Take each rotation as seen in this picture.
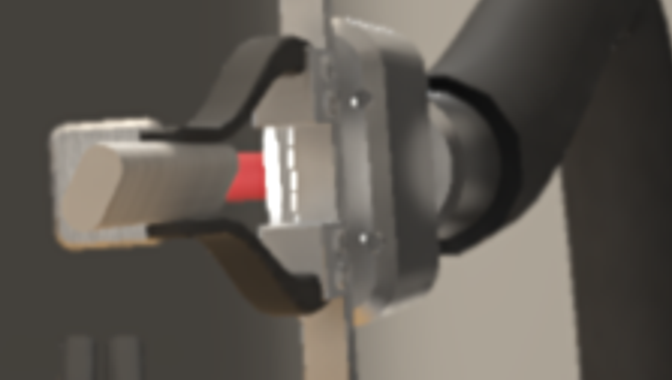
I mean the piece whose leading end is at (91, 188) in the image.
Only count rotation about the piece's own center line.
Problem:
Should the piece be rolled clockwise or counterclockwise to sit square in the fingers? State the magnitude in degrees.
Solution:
32° counterclockwise
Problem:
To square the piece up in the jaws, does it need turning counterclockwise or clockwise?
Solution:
counterclockwise
